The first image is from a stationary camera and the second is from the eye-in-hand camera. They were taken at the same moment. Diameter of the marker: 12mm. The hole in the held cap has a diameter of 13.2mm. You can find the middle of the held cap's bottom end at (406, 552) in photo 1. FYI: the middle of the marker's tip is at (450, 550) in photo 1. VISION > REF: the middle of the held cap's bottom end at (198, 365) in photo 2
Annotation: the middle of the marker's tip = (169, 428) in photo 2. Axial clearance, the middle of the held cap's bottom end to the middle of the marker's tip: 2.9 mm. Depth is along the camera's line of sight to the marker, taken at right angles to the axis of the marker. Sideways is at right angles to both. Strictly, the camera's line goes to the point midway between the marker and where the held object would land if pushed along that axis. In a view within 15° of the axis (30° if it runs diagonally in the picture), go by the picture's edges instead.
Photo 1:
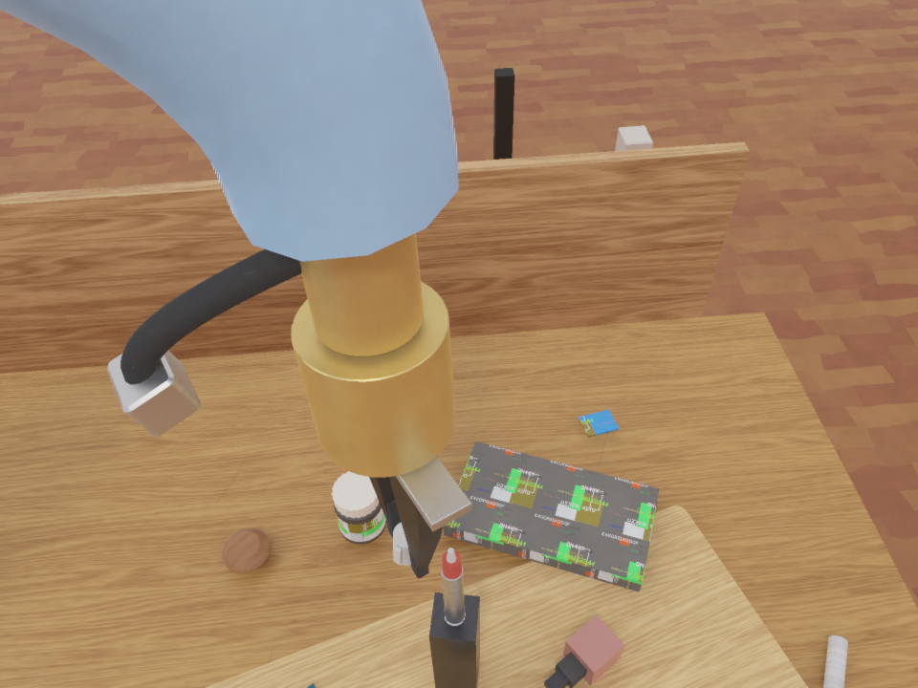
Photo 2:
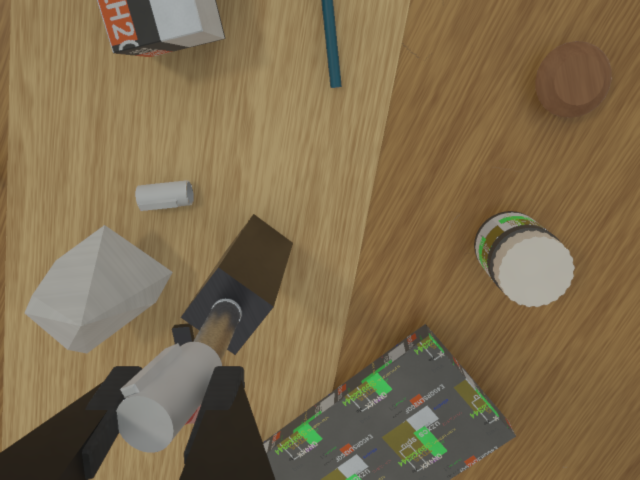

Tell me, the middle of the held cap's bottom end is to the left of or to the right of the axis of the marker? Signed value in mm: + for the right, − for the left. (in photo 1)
-25.7
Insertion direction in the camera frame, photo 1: [0.02, 0.68, 0.73]
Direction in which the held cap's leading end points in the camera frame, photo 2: [0.22, -0.25, 0.94]
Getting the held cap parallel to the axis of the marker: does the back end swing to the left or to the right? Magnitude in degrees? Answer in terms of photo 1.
4 degrees left
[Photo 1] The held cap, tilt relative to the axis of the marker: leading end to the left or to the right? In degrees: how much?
4 degrees left
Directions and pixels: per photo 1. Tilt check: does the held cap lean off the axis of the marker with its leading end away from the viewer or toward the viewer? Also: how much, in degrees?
10 degrees away
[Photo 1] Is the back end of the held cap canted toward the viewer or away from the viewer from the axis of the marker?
Toward
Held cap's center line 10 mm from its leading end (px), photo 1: (406, 547)
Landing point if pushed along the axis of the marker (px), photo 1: (406, 555)
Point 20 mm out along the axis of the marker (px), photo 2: (147, 472)
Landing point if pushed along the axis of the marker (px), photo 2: (200, 360)
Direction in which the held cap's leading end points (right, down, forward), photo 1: [-0.06, 0.56, 0.83]
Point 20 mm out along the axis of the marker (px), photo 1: (449, 533)
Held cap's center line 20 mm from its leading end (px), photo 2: (165, 401)
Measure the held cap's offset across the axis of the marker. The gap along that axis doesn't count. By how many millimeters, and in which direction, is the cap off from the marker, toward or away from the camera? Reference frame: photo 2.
25.7 mm toward the camera
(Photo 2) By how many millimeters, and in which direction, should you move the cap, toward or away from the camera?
25.7 mm away from the camera
